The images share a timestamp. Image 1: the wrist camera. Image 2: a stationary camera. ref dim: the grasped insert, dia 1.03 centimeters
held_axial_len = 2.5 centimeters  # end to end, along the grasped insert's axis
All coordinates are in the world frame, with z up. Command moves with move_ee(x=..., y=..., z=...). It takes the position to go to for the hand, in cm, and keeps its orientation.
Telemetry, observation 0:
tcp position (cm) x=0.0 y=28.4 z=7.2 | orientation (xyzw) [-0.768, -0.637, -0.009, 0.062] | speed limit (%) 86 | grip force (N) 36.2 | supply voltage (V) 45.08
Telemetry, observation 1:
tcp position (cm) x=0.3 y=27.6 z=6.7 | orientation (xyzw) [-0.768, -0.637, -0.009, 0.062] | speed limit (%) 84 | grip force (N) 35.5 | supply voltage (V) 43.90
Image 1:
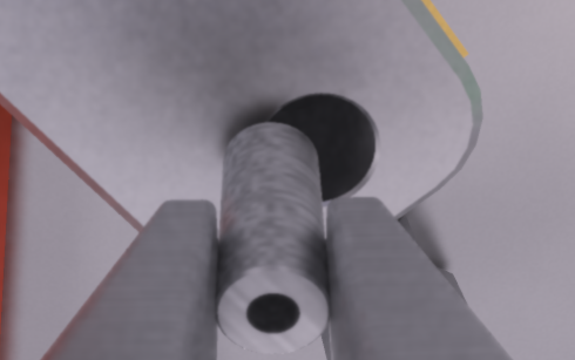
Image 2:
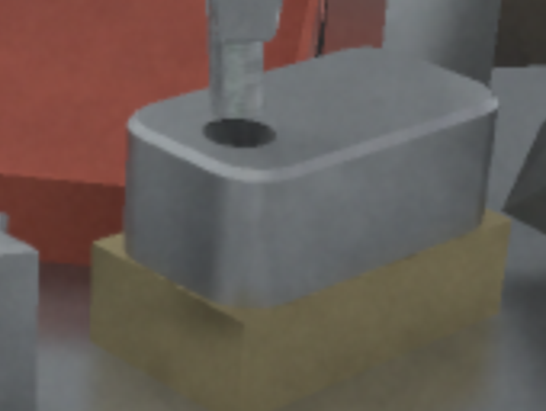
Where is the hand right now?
x=0.3 y=27.6 z=6.7
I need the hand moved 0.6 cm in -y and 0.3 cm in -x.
move_ee(x=0.0, y=27.0, z=6.7)
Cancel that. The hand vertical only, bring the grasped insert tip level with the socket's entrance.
move_ee(x=0.3, y=27.6, z=6.5)
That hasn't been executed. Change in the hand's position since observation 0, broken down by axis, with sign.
x=0.3 y=-0.8 z=-0.5
